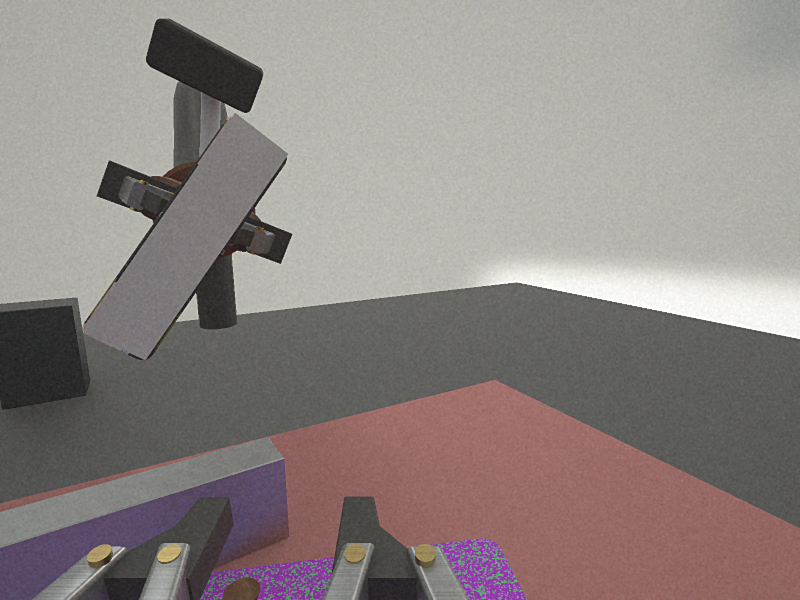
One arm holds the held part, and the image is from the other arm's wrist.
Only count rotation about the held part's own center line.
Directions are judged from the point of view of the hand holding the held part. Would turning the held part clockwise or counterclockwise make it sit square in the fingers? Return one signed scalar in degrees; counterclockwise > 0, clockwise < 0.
-12.9
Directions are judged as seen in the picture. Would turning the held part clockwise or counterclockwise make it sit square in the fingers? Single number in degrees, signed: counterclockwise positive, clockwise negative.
12.9
